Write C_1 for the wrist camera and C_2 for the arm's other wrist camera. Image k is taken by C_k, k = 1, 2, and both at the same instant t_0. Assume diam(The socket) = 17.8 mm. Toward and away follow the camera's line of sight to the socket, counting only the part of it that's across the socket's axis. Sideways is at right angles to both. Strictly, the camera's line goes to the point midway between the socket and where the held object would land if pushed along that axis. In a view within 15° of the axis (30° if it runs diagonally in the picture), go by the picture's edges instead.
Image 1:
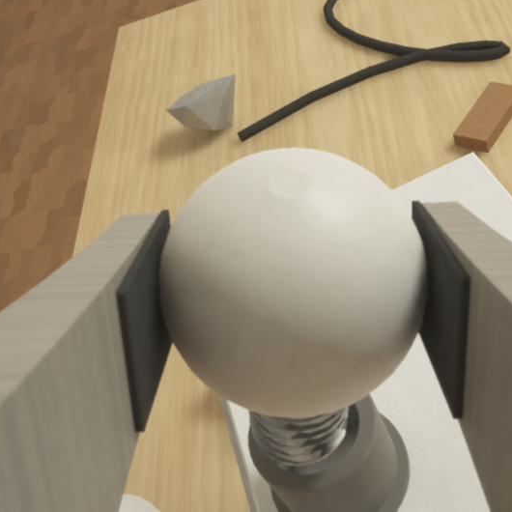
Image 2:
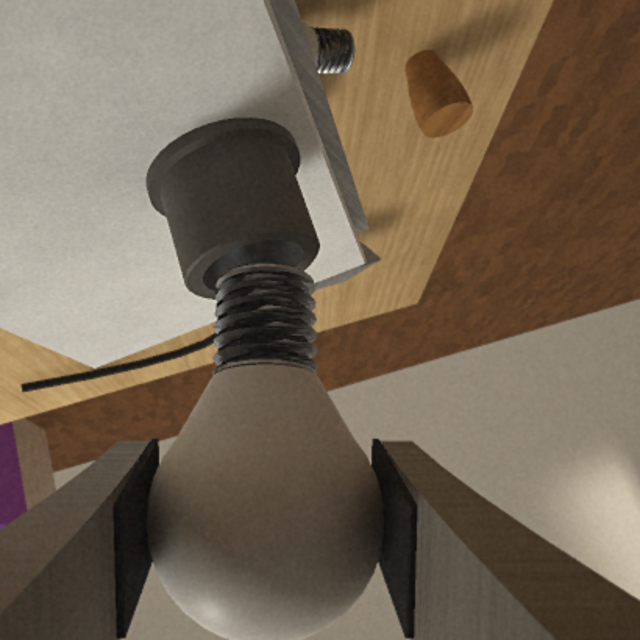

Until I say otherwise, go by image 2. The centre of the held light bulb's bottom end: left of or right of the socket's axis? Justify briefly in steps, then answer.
Leading end at (265, 282), socket at (253, 267)
Gap along the axis ≈ 3.6 mm
Pushed straight in, it lands at (259, 263)
Its miss has a component of 6.7 px right
Scale that way ≈ 5.91 px/mm
Offset = 6.7 / 5.91 = 1.1 mm
=> right
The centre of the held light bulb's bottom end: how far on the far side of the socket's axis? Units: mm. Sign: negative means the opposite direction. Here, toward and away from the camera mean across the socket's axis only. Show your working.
Image 2: leading end at (265, 282), socket at (253, 267)
Image 1: leading end at (299, 422), socket at (310, 425)
Let g be the gap along the axis, d the offset away from image 2's camera, and s the offset to the right in image 2
s ≈ 1.1 mm
In image 2 it looks 2.9 mm out along the axis: 0.91 g + 0.42 d = 2.9
In image 1 it looks 1.5 mm out along the axis: 0.52 g + 0.8 d + 0.28 s = 1.5
Solving: g = 3.6 mm, d = -0.8 mm
=> -0.8
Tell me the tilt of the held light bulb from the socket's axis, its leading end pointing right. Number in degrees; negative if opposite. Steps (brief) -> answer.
Leading end at (265, 282)
50 mm back along its center line: (265, 604)
If it were straight, that would be at (363, 589)
The difference has a component of 98.2 px left
At about 7.02 px/mm, that's 98.2 / 7.02 = 14.0 mm
Its rear end leans asin(14.0 / 50) = 16° that way, so its leading end points right
=> +16
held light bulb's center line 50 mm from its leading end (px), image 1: (291, 215)
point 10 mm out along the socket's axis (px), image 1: (293, 398)
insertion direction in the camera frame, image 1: [0.30, 0.63, 0.72]
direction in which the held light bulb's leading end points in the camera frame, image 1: [0.02, 0.67, 0.74]
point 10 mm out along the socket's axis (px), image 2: (270, 320)
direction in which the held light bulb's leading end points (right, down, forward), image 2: [0.00, -0.94, 0.35]
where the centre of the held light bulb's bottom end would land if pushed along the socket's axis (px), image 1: (305, 432)
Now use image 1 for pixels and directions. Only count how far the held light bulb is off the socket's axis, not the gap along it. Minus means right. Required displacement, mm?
-1.4 mm
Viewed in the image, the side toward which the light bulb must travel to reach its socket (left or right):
Right
